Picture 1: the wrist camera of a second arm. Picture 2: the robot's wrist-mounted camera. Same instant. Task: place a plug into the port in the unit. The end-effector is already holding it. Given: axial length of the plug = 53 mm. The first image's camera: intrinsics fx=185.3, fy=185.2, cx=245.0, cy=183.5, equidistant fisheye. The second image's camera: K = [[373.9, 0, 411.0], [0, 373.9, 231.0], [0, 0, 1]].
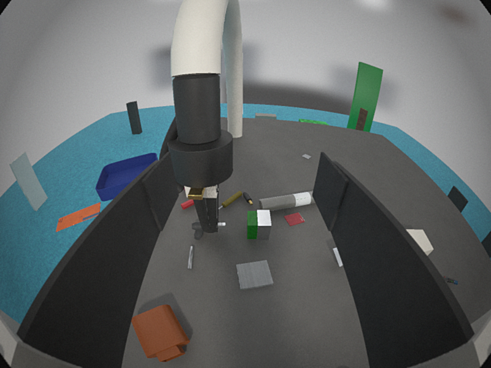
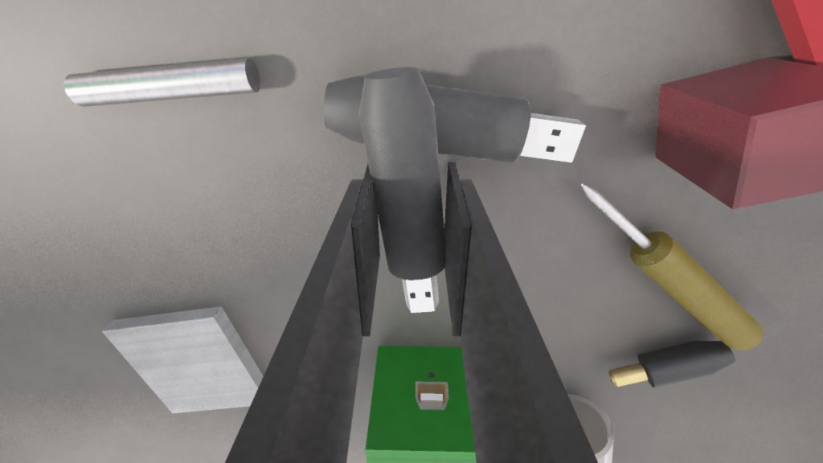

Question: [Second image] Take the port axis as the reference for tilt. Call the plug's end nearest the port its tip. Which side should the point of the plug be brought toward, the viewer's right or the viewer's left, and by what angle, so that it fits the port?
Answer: The viewer's left, 6°
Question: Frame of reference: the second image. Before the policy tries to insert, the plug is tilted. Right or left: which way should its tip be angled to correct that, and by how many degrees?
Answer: Left, 6 degrees
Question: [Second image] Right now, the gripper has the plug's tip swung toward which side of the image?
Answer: Right
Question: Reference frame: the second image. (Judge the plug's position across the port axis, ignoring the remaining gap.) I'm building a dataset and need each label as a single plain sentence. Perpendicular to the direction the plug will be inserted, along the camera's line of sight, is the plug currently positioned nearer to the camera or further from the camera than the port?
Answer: It is positioned further from the camera.
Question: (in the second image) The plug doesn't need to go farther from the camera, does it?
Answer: No, it doesn't.
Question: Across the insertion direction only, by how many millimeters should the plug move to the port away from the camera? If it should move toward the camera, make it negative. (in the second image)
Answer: -1.7 mm
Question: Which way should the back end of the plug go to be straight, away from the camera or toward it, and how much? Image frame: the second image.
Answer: Away from the camera, 2 degrees.
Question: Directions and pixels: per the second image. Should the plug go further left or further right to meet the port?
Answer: right
